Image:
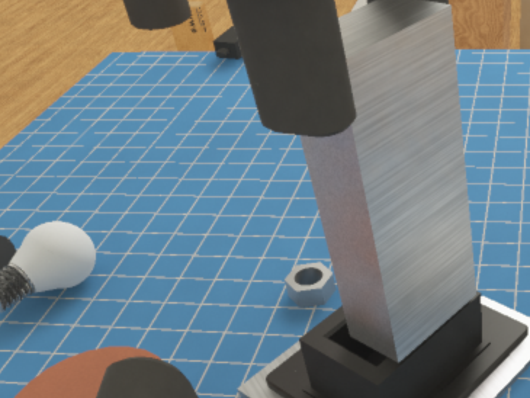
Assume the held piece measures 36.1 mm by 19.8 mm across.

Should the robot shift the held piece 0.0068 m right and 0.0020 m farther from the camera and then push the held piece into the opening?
No. That move goes the wrong way. Swing the held piece's back end 3 deg right, pivoting on its leading end. Move the held piece 0.0068 m left and 0.0020 m farther from the camera. Then guide it straight in.
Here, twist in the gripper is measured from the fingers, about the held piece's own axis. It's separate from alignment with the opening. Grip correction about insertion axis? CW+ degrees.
-17°
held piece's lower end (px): [414, 314]
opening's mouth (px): [392, 315]
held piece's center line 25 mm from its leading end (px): [403, 248]
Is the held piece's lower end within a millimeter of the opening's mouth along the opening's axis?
yes
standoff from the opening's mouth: 0.0010 m
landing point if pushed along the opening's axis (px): [414, 317]
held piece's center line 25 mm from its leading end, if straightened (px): [407, 248]
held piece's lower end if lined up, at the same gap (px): [391, 313]
